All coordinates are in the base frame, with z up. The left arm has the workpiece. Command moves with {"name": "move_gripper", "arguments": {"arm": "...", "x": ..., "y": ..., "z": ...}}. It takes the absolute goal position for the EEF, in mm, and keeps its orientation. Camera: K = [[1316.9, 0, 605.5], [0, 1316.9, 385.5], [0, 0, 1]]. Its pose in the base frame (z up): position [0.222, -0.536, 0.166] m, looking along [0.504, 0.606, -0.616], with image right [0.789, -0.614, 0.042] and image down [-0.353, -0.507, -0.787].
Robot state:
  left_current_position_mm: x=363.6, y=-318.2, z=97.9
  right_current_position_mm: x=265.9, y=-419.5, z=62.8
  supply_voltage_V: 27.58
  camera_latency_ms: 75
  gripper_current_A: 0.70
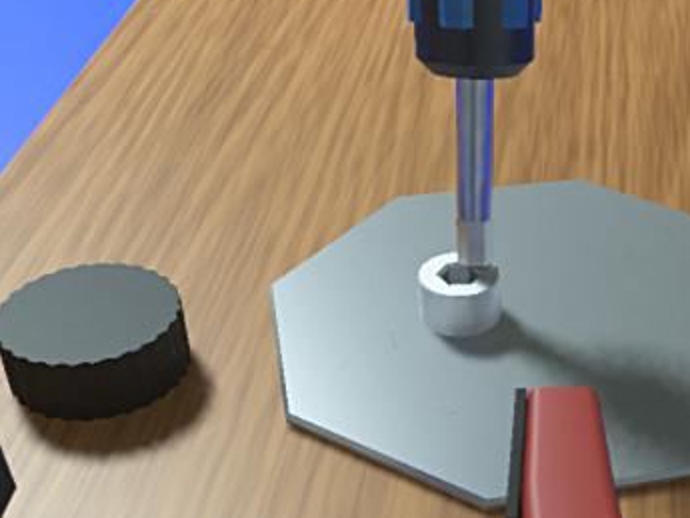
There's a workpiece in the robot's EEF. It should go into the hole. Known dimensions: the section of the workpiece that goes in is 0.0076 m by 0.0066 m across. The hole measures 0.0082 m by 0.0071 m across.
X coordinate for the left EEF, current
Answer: 363.6

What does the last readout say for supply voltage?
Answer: 27.58 V

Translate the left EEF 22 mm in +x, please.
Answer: {"name": "move_gripper", "arguments": {"arm": "left", "x": 385.6, "y": -318.2, "z": 97.9}}

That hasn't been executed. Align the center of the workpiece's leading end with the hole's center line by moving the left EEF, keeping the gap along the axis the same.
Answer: {"name": "move_gripper", "arguments": {"arm": "left", "x": 359.7, "y": -318.2, "z": 97.9}}
